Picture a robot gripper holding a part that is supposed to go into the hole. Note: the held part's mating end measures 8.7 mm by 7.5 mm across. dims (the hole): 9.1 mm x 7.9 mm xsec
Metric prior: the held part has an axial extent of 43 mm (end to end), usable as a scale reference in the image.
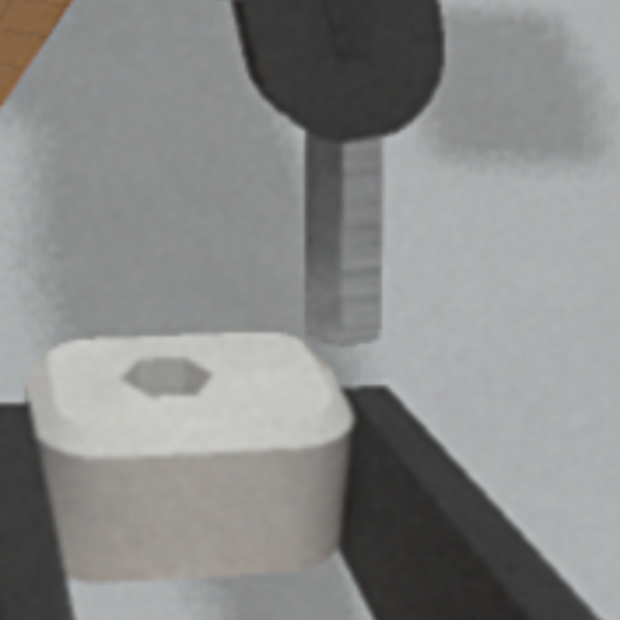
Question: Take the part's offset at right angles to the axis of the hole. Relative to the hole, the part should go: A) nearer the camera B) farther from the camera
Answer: A

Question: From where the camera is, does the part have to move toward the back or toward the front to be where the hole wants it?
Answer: front

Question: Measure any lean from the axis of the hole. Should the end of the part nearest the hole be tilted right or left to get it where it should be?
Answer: left

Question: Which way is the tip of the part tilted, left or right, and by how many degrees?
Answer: Right, 3.0 degrees

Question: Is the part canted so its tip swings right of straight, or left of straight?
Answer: Right

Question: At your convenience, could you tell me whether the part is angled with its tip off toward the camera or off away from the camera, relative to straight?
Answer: Toward

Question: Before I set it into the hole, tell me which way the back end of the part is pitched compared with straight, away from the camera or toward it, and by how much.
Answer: Away from the camera by 11.0°

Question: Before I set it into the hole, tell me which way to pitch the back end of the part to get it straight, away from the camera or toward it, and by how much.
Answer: Toward the camera by 11.0°

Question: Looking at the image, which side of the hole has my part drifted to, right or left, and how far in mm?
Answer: Right, 17.0 mm
